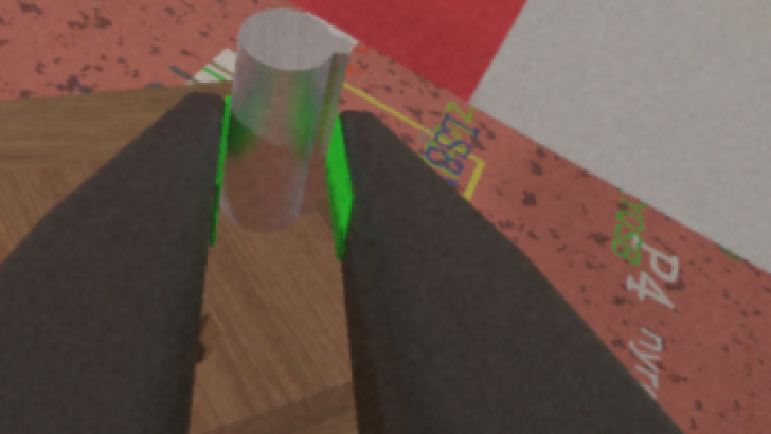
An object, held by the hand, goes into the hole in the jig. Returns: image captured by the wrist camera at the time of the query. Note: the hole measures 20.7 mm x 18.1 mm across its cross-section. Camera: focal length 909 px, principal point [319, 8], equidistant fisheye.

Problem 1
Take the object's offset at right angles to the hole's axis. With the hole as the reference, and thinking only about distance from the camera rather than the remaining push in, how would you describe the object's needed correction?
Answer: Further from the camera
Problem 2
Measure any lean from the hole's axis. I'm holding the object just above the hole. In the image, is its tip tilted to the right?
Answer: Yes
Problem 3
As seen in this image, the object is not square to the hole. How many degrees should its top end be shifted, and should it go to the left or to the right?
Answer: 11 degrees, to the right
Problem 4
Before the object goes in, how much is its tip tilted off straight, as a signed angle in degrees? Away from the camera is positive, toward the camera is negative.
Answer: +9°
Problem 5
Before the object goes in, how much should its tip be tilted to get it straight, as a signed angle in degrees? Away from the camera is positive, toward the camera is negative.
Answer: -9°
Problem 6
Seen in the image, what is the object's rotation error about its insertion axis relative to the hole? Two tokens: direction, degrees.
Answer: clockwise 33
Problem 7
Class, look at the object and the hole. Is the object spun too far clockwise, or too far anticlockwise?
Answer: clockwise
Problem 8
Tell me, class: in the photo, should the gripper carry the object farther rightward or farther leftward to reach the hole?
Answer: It should carry it farther leftward.
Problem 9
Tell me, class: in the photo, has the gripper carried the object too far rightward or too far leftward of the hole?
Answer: It has carried it too far rightward.
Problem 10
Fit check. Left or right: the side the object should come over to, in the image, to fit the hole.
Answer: Left
